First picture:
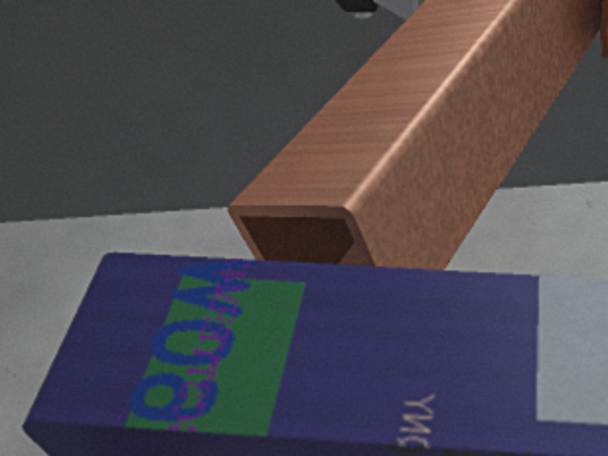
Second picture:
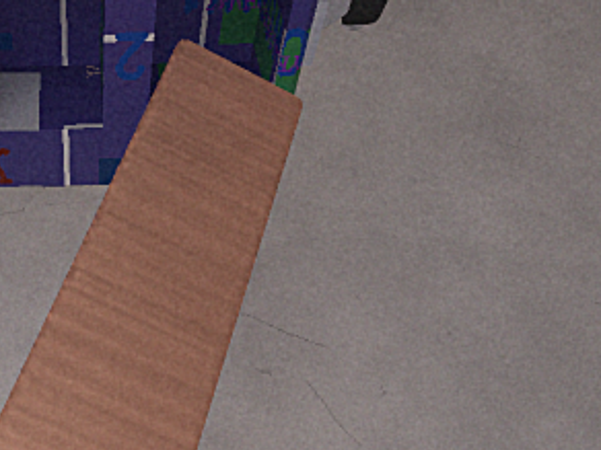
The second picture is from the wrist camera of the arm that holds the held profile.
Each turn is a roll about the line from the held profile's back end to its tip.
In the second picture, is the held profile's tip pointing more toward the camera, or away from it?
Away
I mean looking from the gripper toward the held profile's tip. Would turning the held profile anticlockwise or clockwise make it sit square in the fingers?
Anticlockwise
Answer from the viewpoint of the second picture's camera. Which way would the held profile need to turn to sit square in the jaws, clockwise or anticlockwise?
Anticlockwise
